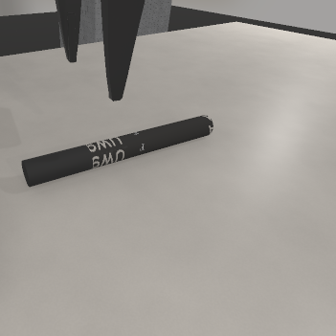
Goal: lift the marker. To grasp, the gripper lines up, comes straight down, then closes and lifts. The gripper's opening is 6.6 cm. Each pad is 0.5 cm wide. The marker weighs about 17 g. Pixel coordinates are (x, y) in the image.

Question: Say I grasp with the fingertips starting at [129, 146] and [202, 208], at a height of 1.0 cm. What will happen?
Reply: A finger hits the marker on the way in.
